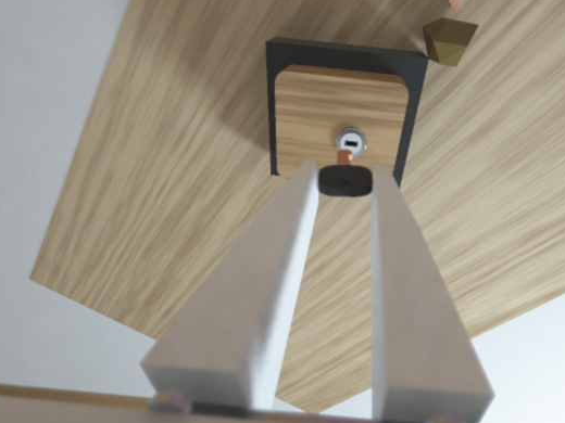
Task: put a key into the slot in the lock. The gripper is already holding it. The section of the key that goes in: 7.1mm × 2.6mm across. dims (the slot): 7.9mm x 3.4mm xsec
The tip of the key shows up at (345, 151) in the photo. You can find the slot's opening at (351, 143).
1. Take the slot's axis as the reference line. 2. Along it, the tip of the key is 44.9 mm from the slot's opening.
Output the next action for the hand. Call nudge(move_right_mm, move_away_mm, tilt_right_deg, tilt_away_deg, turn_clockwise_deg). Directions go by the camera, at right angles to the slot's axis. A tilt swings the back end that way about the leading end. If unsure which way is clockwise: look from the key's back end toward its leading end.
nudge(2.6, 13.2, -3, 2, 4)
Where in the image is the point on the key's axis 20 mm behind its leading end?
(345, 169)
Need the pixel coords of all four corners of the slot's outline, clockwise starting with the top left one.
(345, 140), (358, 141), (357, 147), (344, 145)
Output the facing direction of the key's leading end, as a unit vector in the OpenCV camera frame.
[0.02, -0.54, 0.84]
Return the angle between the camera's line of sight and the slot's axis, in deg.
21 deg
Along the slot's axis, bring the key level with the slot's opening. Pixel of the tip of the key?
(349, 121)
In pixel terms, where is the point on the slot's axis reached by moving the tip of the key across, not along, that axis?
(347, 177)
